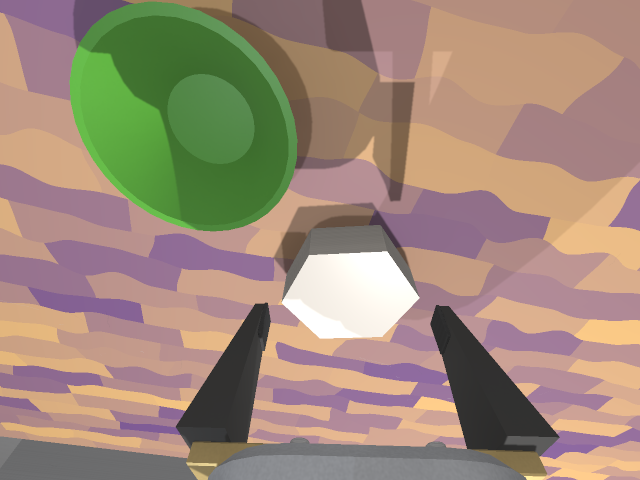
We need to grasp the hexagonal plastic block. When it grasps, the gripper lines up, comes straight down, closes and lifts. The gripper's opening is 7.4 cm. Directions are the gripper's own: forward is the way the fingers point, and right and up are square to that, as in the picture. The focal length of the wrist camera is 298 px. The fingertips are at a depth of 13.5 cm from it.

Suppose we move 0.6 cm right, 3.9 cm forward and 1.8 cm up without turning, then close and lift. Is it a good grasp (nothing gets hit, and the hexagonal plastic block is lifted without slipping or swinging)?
No.

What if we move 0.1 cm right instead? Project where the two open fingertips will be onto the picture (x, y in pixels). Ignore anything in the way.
[271, 311] and [434, 314]

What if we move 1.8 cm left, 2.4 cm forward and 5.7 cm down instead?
[256, 342] and [373, 344]

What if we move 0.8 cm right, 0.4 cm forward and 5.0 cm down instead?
[294, 366] and [425, 368]

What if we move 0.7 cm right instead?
[285, 312] and [449, 314]

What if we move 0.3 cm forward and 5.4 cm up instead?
[254, 206] and [462, 207]

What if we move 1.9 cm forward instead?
[275, 283] and [422, 285]

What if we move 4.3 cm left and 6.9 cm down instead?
[210, 389] and [334, 391]
